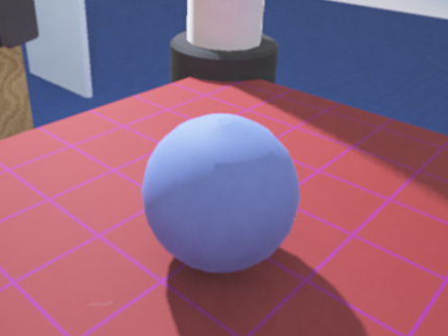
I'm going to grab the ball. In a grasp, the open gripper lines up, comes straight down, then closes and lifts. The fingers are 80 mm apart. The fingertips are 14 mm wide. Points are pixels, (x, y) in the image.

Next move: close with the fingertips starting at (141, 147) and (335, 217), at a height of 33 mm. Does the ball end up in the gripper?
Yes.
